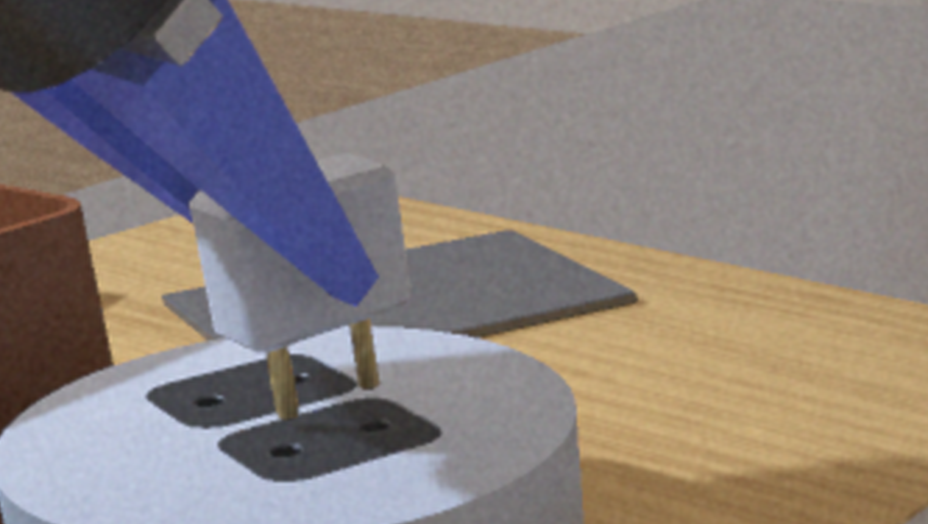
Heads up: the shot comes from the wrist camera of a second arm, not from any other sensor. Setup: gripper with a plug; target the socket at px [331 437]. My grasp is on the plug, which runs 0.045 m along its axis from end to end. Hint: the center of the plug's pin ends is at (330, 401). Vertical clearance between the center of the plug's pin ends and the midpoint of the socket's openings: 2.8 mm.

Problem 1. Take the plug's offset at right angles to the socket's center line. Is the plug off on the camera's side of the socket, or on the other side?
the other side

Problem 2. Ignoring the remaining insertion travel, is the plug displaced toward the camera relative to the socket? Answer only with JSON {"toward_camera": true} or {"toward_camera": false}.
{"toward_camera": false}

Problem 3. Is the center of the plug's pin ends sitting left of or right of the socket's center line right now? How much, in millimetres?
right, 1 mm

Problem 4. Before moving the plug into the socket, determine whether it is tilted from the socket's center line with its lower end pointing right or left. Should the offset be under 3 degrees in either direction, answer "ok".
ok

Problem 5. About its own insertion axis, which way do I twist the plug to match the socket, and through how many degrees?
Clockwise, through 6 degrees.

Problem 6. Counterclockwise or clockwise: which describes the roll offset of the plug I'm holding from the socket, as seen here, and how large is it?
Counterclockwise, 6°.

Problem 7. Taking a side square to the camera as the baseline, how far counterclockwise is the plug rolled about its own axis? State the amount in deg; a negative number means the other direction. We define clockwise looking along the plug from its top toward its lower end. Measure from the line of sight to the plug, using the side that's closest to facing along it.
31

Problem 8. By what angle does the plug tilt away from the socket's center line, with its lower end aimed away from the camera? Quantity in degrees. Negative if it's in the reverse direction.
2
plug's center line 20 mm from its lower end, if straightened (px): (316, 304)
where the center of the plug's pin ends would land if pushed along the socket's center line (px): (331, 414)
